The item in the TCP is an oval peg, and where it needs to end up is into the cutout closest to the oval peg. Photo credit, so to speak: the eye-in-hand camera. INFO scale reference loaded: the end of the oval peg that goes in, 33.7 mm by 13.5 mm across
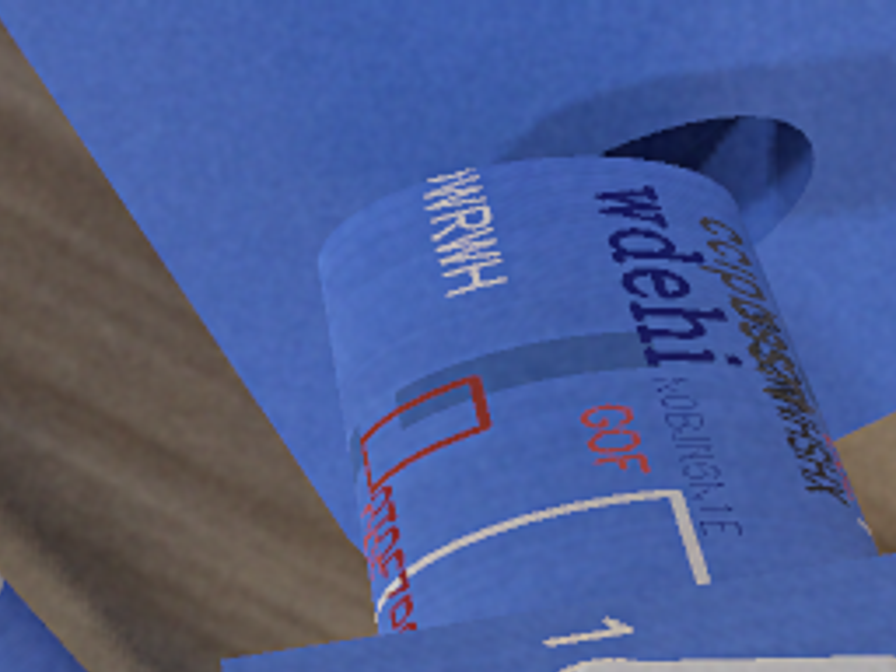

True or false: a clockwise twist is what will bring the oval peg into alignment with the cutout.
False
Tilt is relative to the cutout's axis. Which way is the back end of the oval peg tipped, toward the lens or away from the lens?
Away from the lens
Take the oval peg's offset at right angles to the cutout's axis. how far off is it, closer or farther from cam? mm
closer, 6.7 mm
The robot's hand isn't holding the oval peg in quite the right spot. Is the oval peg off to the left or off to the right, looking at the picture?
It's off to the left.
